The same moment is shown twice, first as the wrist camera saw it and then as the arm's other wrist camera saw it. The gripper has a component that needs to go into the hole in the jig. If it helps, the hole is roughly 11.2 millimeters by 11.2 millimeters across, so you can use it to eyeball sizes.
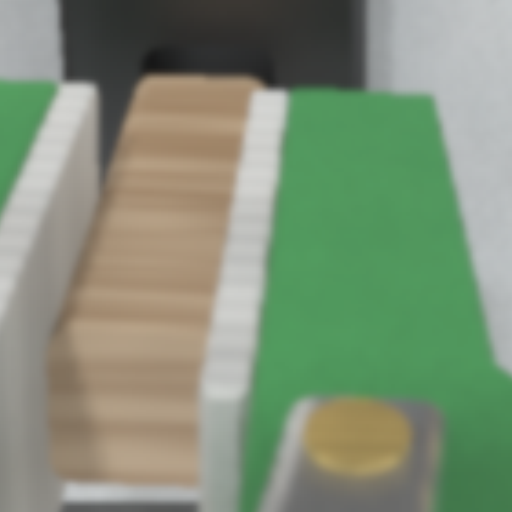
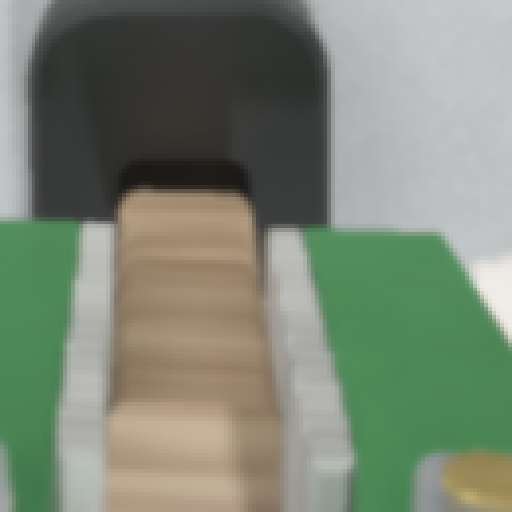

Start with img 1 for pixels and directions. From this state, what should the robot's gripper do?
It's lined up and straight, so guide it straight in.
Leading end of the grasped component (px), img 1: (202, 137)
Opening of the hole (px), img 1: (208, 108)
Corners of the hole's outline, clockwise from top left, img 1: (139, 46), (274, 46), (277, 168), (145, 168)
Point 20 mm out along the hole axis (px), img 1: (181, 223)
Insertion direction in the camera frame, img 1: [0.01, -0.33, 0.94]
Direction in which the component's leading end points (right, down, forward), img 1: [0.01, -0.32, 0.95]
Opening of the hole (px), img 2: (184, 224)
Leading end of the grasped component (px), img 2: (184, 254)
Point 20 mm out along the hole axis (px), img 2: (189, 318)
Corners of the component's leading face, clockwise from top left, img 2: (121, 191), (251, 195), (247, 317), (119, 312)
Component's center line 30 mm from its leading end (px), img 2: (191, 427)
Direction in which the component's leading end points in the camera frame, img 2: [0.09, -0.18, 0.98]
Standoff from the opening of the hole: 6.3 mm
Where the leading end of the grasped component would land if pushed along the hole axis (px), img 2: (183, 227)
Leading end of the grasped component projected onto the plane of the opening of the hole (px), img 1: (210, 105)
